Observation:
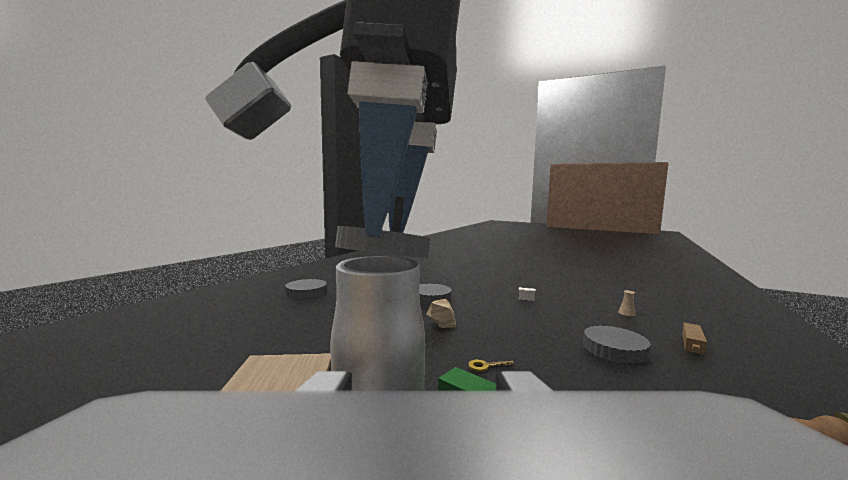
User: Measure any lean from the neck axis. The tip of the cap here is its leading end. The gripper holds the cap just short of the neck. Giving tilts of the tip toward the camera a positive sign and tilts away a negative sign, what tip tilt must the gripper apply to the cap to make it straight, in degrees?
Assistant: -9°

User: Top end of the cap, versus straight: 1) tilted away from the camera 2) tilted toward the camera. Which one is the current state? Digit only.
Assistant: 1

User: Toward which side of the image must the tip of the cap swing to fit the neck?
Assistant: Right

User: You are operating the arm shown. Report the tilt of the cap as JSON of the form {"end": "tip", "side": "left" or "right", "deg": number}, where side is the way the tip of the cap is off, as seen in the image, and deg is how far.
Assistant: {"end": "tip", "side": "left", "deg": 7}

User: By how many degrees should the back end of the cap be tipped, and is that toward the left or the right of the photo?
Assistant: 7°, toward the left.

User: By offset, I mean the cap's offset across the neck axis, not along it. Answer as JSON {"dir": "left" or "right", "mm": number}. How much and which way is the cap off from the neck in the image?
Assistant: {"dir": "right", "mm": 2.4}

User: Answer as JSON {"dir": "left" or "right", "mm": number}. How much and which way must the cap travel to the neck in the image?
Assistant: {"dir": "left", "mm": 2.4}

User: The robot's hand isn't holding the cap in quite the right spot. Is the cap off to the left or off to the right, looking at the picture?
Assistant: It's off to the right.
